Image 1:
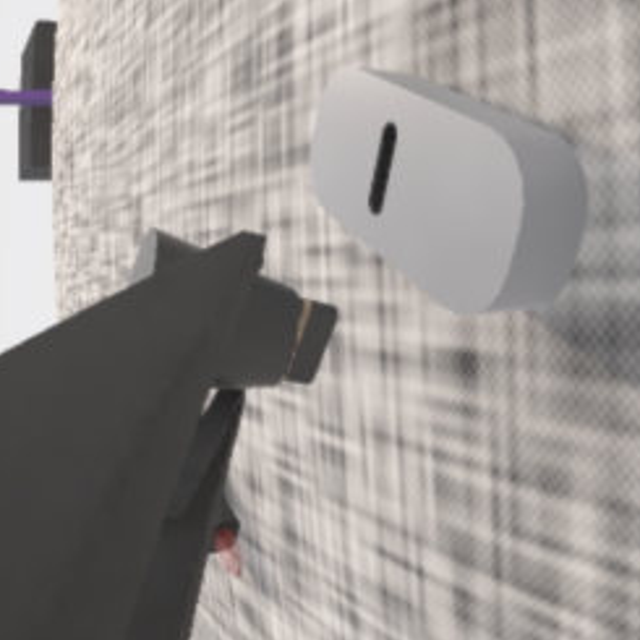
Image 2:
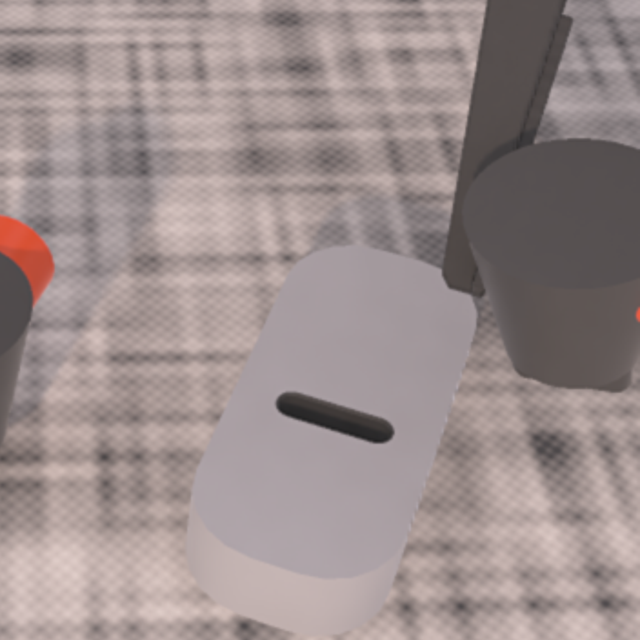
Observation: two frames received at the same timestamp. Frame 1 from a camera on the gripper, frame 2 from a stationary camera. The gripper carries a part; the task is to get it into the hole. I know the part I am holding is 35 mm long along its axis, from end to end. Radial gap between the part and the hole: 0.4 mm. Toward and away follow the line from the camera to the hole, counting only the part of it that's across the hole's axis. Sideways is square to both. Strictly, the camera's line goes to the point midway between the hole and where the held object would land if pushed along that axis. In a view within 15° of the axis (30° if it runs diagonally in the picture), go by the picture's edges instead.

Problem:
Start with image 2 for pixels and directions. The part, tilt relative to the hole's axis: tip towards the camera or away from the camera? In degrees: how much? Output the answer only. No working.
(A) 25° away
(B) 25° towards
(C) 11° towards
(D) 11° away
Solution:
D

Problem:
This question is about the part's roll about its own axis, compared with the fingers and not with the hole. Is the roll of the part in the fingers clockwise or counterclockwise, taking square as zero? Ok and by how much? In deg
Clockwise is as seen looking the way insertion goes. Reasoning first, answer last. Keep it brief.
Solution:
Across its tip, its midline runs from (517, 367) to (627, 385)
Square in the fingers, that would run from (517, 366) to (627, 385)
So it's rolled about 1° counterclockwise
Answer: 1° counterclockwise
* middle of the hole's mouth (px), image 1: (382, 168)
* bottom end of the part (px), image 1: (323, 346)
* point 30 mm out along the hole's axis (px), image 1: (231, 164)
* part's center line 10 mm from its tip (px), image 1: (272, 336)
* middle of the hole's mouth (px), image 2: (334, 417)
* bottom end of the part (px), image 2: (571, 375)
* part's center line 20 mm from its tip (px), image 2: (573, 288)
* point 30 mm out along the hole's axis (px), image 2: (365, 271)
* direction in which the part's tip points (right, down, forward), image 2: [0.24, 0.57, 0.79]
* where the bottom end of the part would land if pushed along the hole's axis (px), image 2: (550, 430)
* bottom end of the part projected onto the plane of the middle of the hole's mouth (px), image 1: (379, 340)

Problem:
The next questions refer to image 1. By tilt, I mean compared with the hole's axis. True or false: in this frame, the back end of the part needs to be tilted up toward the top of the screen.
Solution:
False

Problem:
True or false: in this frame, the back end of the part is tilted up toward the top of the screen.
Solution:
True
